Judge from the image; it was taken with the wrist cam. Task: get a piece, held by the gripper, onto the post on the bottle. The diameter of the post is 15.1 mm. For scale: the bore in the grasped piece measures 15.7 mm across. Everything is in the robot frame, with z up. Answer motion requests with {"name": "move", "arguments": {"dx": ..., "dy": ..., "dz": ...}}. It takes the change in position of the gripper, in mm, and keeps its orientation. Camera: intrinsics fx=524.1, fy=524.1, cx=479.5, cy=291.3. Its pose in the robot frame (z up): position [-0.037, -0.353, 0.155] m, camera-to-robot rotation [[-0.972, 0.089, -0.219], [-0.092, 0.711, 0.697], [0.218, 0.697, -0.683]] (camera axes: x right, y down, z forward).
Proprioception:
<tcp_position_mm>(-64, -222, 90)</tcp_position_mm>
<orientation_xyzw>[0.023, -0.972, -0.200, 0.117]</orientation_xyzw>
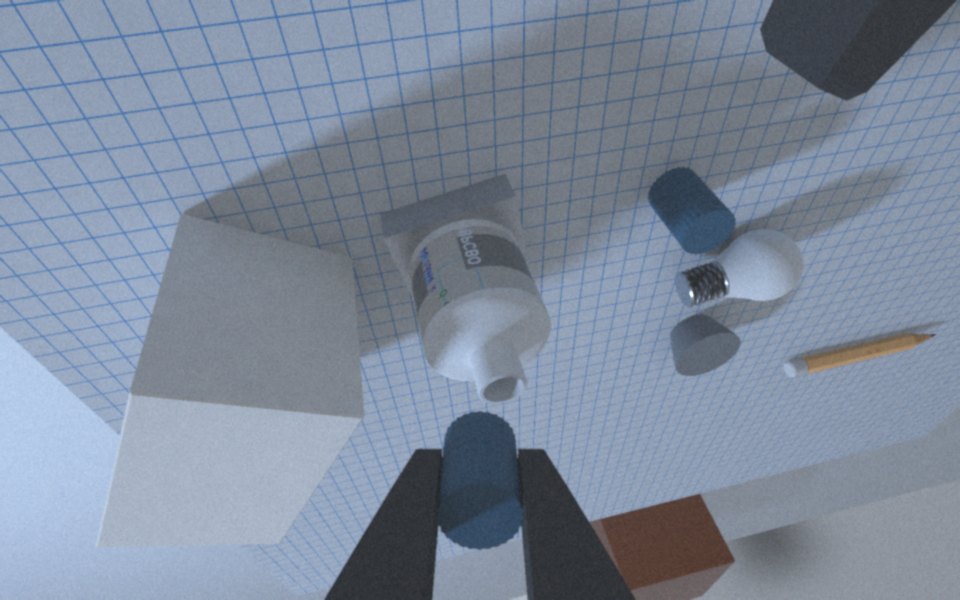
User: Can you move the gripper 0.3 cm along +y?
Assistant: {"name": "move", "arguments": {"dx": 0, "dy": 3, "dz": 0}}
